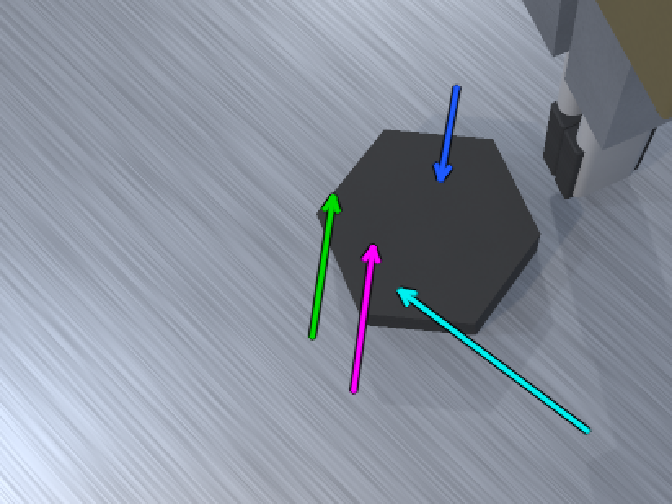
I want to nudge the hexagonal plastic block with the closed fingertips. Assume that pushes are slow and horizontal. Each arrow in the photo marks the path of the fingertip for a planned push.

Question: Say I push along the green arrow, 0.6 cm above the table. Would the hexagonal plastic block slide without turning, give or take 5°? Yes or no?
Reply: No
